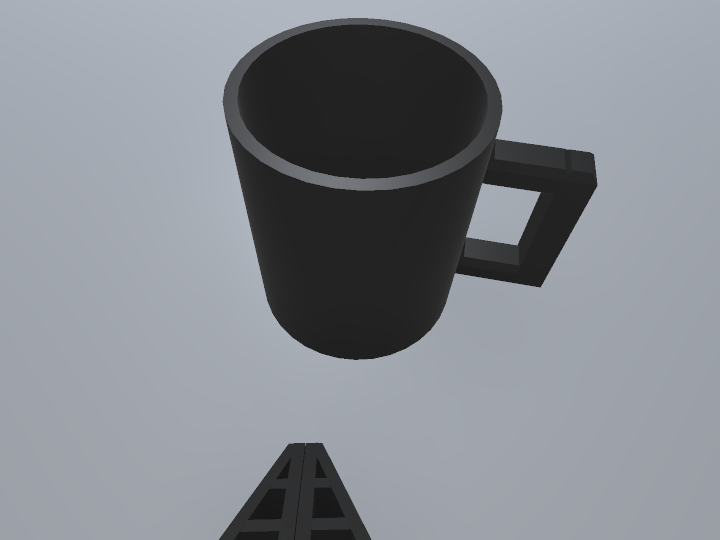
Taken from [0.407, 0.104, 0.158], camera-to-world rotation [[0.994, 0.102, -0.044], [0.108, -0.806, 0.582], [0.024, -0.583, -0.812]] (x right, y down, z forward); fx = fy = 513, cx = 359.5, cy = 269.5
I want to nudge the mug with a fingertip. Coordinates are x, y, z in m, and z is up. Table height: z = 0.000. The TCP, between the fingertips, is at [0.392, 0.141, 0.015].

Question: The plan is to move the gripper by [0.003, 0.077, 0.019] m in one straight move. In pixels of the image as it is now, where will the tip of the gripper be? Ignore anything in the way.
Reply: [352, 204]

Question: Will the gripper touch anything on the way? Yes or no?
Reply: Yes

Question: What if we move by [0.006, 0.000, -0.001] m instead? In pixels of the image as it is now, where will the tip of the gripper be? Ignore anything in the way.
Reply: [329, 466]

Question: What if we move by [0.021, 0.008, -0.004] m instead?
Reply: [385, 446]
